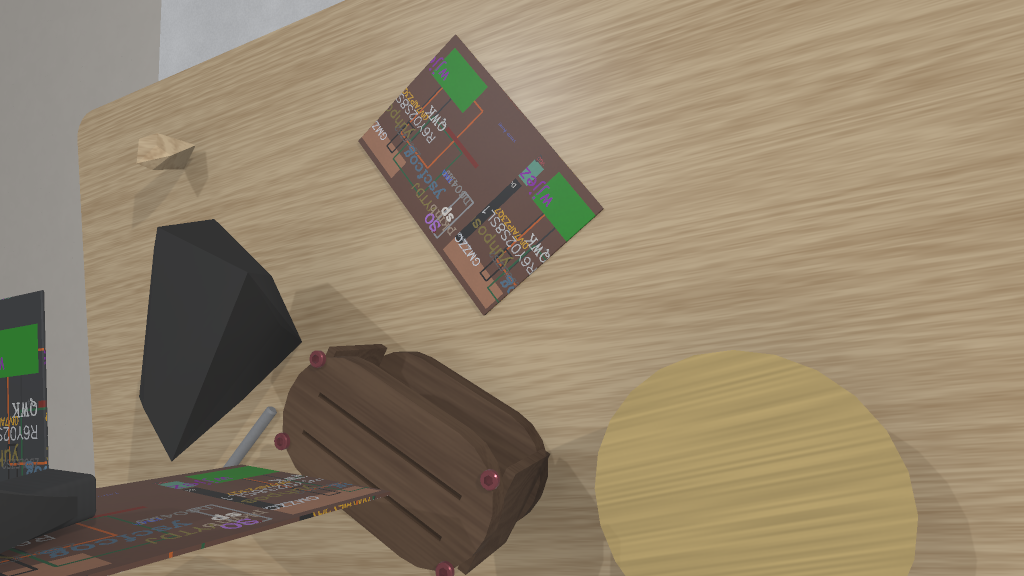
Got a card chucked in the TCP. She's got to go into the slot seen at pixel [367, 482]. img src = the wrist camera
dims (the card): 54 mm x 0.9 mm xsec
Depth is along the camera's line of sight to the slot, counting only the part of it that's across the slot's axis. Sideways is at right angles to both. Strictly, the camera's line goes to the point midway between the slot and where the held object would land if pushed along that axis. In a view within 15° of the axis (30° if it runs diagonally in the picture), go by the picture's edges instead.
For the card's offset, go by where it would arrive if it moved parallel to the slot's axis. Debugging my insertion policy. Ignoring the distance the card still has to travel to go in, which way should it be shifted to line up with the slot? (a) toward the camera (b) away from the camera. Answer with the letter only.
a

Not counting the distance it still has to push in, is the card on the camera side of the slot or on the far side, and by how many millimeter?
On the far side, 3 mm.

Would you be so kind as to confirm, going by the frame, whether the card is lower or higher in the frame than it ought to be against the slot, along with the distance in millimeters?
Higher, 6 mm

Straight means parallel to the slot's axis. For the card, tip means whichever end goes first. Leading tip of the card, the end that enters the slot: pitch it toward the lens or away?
Away

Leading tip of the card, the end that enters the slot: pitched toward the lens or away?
Toward the lens

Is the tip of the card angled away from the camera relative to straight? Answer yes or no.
no

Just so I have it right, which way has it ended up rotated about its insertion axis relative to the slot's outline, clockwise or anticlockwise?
Anticlockwise

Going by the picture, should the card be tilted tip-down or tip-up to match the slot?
tip-up
